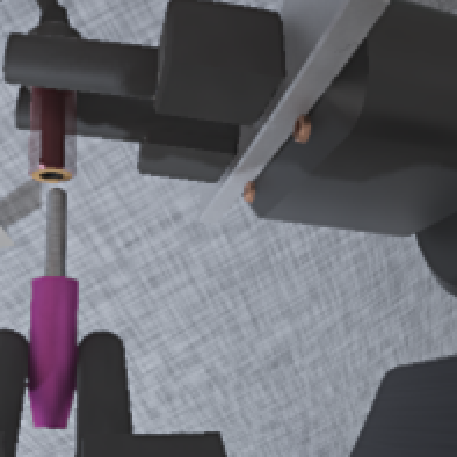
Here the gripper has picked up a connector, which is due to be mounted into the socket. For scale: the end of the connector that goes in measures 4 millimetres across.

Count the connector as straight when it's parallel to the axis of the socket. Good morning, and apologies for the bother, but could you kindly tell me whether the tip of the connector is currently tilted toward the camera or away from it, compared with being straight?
Away
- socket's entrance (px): x=51, y=175
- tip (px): x=57, y=190
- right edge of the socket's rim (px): x=64, y=176
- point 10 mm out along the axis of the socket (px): x=50, y=226
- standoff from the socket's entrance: 2.6 mm
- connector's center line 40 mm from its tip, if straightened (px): x=52, y=403
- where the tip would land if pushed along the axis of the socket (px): x=57, y=178
